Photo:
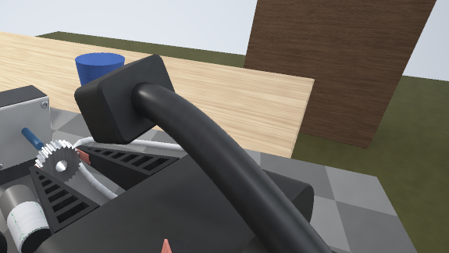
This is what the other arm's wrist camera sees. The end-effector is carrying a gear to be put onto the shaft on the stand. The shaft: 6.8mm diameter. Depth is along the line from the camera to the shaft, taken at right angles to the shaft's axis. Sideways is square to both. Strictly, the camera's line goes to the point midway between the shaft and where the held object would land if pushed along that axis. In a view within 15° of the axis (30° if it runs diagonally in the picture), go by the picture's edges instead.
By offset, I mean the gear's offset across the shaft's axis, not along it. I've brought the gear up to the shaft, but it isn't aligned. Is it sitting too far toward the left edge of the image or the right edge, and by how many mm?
The right edge, 1.6 mm
